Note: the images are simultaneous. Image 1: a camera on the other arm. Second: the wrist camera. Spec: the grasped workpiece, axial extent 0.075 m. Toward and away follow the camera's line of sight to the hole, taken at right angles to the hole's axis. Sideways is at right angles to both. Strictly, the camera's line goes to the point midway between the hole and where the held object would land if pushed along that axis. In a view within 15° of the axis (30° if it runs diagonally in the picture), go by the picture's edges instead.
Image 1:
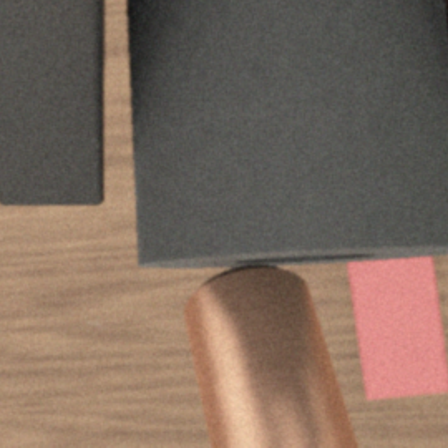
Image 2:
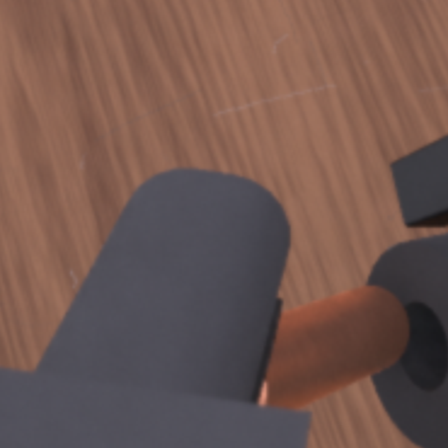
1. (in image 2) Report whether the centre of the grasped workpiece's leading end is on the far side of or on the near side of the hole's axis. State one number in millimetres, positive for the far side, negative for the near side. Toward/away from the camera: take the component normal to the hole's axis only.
5.1

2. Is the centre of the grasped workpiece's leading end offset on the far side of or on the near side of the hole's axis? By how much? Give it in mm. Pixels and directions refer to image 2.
5.1 mm to the far side

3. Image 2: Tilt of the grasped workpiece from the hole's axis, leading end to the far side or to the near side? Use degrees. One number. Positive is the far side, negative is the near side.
30

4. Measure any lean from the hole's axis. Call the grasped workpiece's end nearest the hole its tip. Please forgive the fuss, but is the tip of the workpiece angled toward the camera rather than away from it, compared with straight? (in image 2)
No

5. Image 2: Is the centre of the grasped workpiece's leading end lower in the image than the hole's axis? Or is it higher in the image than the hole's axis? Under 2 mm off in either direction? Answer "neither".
Higher

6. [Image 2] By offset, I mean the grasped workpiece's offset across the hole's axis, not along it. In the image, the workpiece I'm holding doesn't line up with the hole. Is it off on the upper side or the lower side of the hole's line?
upper

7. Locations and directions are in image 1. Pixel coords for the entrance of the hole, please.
[303, 258]

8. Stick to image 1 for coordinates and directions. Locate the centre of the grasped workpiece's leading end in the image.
[243, 292]

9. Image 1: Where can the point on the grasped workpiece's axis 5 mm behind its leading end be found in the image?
[260, 357]

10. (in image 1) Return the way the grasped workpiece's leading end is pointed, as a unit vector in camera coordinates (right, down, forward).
[-0.13, -0.69, 0.71]

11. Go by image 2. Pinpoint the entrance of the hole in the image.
[421, 346]

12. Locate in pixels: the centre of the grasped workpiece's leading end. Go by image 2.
[374, 326]

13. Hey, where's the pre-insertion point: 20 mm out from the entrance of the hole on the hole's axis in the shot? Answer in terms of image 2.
[261, 388]

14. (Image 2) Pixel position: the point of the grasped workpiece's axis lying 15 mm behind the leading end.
[312, 350]

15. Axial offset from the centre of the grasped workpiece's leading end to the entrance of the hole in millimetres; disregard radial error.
2.0 mm

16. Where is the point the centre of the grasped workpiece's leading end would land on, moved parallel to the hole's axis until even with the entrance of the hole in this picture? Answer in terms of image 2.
[389, 322]

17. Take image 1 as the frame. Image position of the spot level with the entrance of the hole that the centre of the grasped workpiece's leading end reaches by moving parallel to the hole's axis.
[241, 264]
